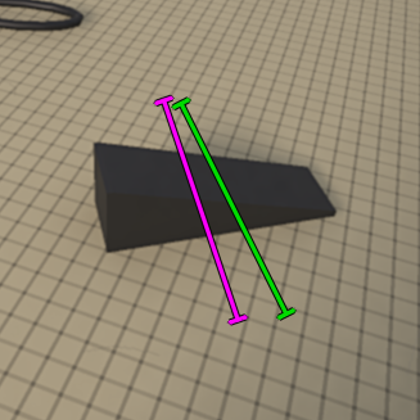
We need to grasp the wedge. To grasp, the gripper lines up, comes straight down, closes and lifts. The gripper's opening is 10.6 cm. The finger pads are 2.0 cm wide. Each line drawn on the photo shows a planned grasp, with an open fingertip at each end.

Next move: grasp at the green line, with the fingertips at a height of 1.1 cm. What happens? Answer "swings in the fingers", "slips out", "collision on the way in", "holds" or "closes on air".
holds
